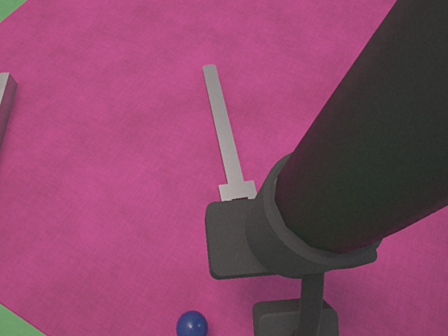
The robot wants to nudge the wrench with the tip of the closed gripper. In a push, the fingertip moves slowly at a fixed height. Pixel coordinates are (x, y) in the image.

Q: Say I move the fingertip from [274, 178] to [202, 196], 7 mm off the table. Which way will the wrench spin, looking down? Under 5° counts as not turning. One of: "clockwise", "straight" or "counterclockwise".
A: clockwise
